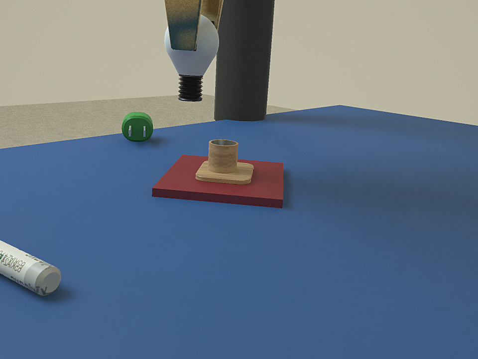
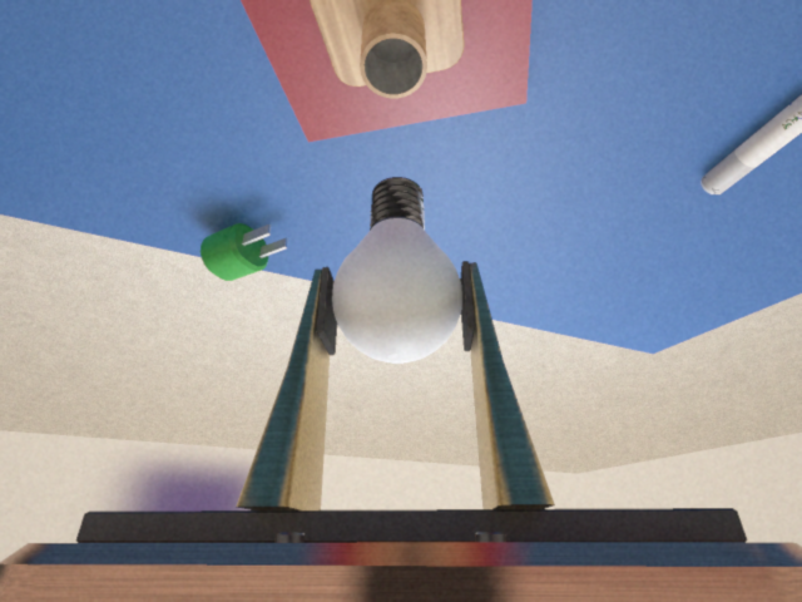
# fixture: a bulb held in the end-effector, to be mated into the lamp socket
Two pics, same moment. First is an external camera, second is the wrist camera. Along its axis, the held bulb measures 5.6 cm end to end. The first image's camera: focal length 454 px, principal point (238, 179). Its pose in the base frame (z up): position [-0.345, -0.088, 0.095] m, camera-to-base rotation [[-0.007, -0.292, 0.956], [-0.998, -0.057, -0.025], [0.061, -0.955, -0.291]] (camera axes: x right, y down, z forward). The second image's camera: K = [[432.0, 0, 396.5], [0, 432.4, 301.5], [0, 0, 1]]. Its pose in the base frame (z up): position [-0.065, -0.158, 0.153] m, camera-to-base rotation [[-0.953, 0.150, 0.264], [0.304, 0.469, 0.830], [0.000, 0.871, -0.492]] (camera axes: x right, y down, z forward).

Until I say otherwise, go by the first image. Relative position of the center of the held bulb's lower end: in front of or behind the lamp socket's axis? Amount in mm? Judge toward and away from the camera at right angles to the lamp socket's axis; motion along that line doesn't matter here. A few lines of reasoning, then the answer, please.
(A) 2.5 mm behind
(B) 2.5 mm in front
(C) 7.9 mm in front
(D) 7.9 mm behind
The first image: leading end at (190, 100), lamp socket at (223, 142)
The second image: leading end at (397, 194), lamp socket at (393, 68)
Let g be the gap along the axis, d the offset away from the first image's camera, and s the offset to the right in the first image
s ≈ -24.0 mm
In the first image it looks 27.6 mm out along the axis: 0.98 g + 0.21 d + 0.01 s = 27.6
In the second image it looks 1.5 mm across the axis (right is positive): -0.93 d - 0.37 s = 1.5
Solving: g = 26.7 mm, d = 7.9 mm
So: D
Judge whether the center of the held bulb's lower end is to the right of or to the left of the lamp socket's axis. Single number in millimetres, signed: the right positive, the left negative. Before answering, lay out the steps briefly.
Leading end at (190, 100), lamp socket at (223, 142)
Gap along the axis ≈ 26.7 mm
Pushed straight in, it lands at (189, 138)
Its miss has a component of 34.8 px to the left
Scale that way ≈ 1.45 px/mm
Offset = 34.8 / 1.45 = 24.0 mm
So: -24.0
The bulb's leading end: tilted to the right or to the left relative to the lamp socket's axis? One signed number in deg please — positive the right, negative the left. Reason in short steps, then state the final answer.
Leading end at (190, 100)
30 mm back along its center line: (191, 54)
If it were straight, that would be at (191, 54)
The difference has a component of 0.0 px to the right
At about 1.52 px/mm, that's 0.0 / 1.52 = 0.0 mm
Its tail end leans asin(0.0 / 30) = 0° that way
So: 0
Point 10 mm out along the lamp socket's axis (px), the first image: (224, 128)
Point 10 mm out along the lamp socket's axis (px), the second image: (393, 89)
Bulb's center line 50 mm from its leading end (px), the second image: (397, 336)
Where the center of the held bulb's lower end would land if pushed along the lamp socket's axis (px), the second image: (397, 137)
